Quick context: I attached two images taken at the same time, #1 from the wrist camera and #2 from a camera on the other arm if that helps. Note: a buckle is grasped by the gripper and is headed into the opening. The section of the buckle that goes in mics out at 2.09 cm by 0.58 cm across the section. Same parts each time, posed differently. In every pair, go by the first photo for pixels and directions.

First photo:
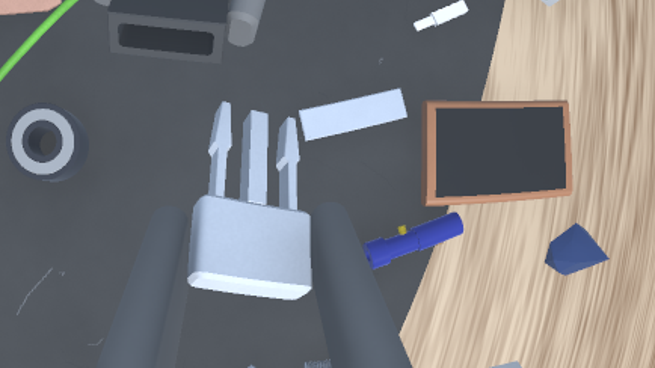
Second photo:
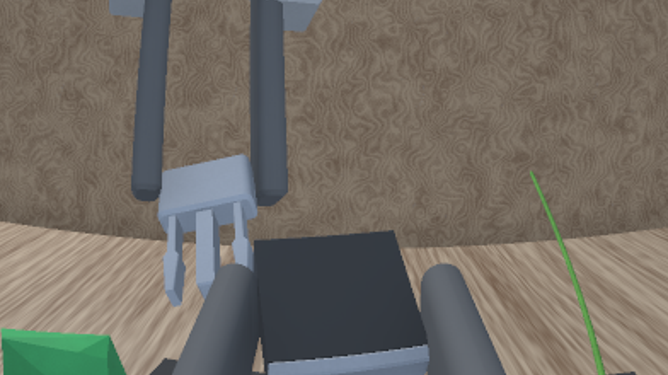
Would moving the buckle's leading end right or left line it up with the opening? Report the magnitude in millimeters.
22.8 mm left
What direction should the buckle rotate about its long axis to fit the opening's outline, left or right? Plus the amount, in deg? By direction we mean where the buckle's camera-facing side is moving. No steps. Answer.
14.3 degrees left
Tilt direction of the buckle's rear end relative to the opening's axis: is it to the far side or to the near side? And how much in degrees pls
8.8 degrees to the far side
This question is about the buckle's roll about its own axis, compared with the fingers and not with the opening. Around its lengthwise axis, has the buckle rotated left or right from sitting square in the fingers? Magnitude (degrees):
21.1 degrees right
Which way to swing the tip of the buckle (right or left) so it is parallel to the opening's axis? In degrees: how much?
0.5 degrees left

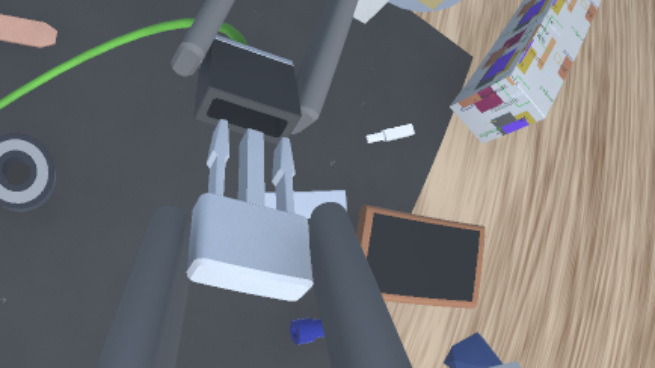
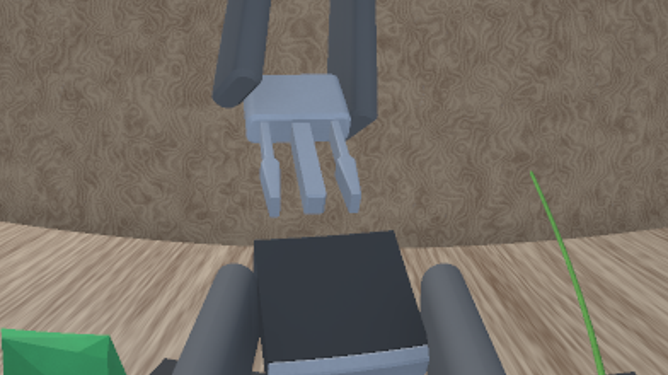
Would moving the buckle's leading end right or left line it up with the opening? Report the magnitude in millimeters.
0.9 mm left
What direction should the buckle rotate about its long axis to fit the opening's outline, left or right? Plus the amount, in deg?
1.1 degrees right
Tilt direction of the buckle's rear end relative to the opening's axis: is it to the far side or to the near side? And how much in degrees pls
3.3 degrees to the far side
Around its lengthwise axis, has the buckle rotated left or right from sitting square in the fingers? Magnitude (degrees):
22.7 degrees right
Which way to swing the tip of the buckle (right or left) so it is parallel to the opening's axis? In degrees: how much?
1.5 degrees left
